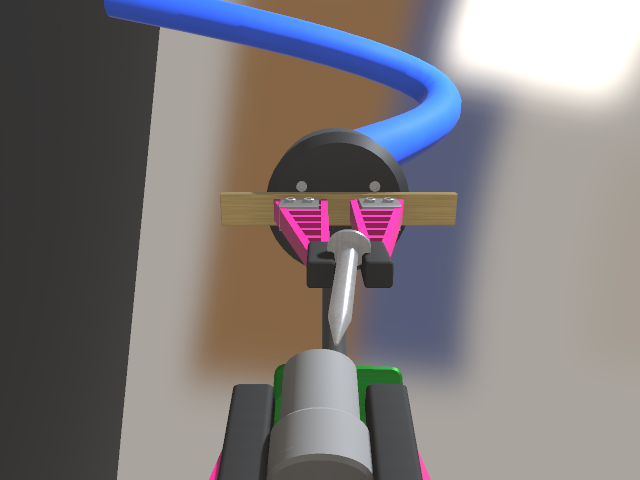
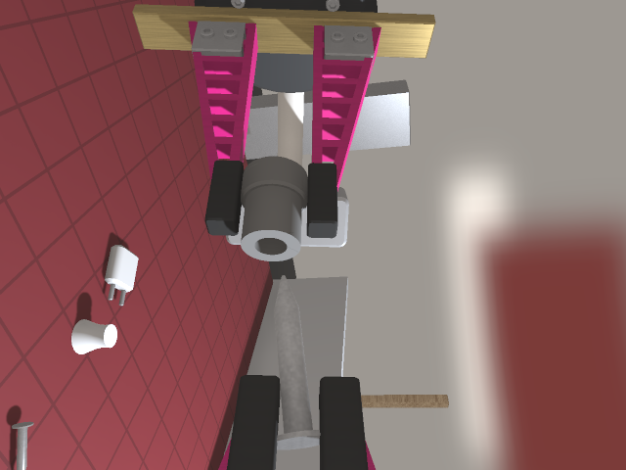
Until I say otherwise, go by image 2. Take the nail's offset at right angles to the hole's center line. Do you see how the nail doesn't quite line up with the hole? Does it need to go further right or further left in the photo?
It needs to go further left.
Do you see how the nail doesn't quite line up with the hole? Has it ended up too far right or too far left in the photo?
It's ended up too far right.
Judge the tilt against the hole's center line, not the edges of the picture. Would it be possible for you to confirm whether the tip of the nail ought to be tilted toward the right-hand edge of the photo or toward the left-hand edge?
It ought to be tilted toward the right-hand edge.
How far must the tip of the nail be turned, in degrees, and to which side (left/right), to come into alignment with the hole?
7 degrees, right
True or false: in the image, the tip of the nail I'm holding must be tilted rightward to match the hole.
True
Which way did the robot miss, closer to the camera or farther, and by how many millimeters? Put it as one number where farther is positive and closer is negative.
-2.3 mm
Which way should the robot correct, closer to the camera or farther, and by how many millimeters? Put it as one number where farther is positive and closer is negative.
+2.3 mm
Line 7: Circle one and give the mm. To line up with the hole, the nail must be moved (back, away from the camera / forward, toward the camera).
Back, away from the camera, 2.3 mm
